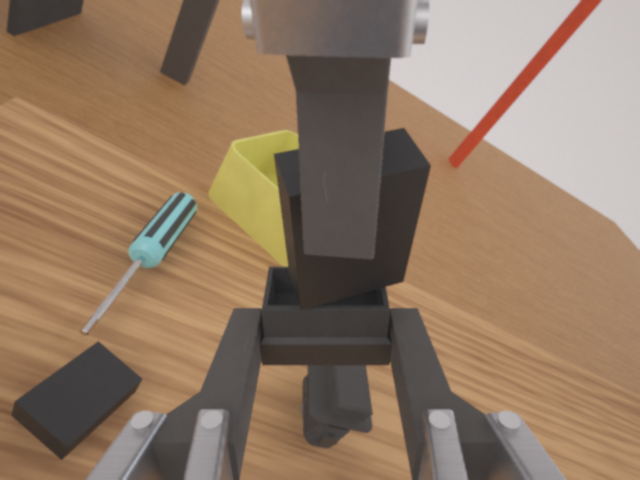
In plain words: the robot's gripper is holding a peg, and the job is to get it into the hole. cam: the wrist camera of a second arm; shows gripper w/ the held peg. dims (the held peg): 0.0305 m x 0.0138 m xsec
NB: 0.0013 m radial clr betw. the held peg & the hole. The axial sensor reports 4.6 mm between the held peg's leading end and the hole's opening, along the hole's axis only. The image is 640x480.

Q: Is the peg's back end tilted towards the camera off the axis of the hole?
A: yes
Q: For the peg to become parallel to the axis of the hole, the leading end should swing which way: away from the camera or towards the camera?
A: towards
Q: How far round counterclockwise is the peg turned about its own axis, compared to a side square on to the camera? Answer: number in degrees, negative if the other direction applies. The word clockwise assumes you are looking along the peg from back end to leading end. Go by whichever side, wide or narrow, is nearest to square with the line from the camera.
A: 21
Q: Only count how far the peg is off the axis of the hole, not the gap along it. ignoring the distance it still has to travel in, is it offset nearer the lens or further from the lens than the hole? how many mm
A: nearer the lens, 0.7 mm
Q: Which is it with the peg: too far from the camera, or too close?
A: Too close to the camera, 0.7 mm.
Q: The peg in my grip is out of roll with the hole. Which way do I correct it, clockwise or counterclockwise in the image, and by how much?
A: Clockwise, by 17°.
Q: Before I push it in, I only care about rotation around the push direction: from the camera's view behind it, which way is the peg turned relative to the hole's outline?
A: Counterclockwise
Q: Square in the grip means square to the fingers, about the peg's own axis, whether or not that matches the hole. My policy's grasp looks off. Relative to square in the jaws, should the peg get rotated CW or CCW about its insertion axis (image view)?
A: CW
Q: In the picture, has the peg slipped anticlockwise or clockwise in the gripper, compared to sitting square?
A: anticlockwise
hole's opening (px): [325, 286]
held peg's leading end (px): [345, 276]
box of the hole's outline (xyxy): [267, 268, 384, 305]
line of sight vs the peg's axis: 34°
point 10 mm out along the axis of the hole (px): [325, 259]
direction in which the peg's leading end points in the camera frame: [0.01, 0.64, 0.77]
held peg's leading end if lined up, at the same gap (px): [325, 274]
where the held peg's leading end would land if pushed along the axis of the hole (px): [345, 288]
